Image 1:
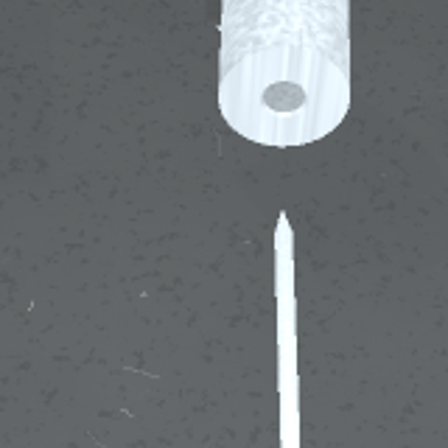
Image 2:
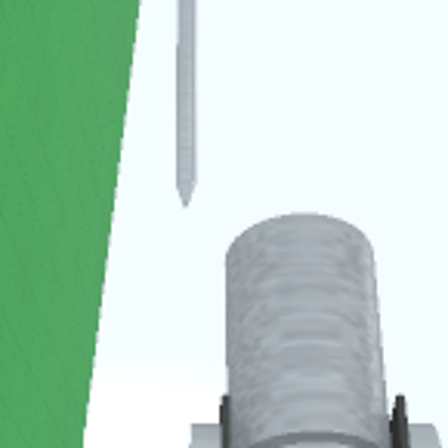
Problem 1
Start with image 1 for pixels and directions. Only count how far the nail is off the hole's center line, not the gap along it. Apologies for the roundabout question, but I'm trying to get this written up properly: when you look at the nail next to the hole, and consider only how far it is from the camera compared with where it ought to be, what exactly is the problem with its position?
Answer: It's too far from the camera
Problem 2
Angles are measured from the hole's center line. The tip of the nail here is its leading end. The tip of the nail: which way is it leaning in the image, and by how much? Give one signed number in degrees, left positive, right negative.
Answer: 2.1°
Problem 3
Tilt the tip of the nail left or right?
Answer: Right
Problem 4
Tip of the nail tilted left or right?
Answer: Left
